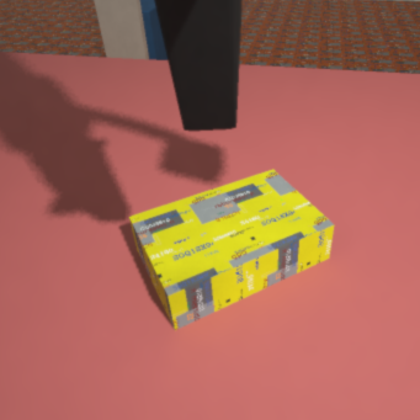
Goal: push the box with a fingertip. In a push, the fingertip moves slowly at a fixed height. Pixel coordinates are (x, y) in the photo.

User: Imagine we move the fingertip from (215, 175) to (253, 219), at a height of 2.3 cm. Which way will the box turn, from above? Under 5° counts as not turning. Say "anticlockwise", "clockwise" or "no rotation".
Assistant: clockwise
